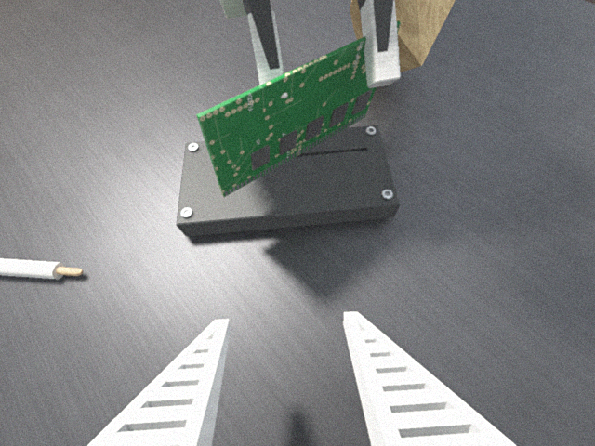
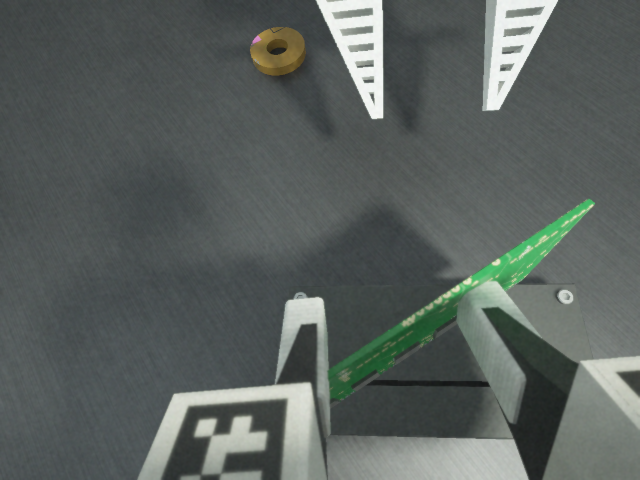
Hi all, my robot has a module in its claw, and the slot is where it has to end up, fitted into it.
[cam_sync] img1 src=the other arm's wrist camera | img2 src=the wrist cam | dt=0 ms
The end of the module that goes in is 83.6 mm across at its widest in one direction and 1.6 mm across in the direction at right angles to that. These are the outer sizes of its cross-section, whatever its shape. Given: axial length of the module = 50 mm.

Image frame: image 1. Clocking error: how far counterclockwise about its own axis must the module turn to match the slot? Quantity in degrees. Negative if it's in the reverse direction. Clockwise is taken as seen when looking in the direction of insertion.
-32
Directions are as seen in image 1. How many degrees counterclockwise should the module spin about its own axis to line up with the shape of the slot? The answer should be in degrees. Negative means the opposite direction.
-32
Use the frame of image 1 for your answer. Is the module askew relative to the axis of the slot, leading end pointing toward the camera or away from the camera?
Away
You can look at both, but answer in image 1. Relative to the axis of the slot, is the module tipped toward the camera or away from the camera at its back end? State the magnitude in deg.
Toward, 5 deg
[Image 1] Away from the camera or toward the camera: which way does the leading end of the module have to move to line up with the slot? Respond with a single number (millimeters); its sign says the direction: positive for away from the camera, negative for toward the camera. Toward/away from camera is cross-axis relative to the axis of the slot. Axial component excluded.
11
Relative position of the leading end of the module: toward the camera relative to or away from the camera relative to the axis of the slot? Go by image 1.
Toward
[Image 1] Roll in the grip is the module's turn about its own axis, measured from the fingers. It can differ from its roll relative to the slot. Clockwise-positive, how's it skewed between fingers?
-26°
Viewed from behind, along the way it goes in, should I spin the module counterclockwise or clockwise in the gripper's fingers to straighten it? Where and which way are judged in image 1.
clockwise
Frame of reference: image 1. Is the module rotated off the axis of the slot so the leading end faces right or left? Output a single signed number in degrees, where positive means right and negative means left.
-7
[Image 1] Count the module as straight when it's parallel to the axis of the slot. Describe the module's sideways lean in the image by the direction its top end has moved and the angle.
Right, 7°
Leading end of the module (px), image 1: (299, 153)
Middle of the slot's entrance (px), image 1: (290, 156)
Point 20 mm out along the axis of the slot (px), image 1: (287, 128)
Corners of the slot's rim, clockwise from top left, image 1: (216, 161), (364, 147), (365, 150), (216, 164)
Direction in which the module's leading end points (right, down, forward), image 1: [-0.07, 0.39, 0.92]
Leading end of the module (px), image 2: (417, 346)
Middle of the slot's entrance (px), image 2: (425, 383)
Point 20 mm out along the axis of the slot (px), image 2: (438, 385)
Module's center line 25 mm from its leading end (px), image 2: (422, 331)
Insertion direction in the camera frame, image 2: [0.09, 0.35, 0.93]
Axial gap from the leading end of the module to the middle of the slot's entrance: 15 mm
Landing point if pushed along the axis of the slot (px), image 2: (410, 349)
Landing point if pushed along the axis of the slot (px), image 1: (300, 172)
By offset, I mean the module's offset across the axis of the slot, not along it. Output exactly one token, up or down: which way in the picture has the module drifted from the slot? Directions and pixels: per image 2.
up
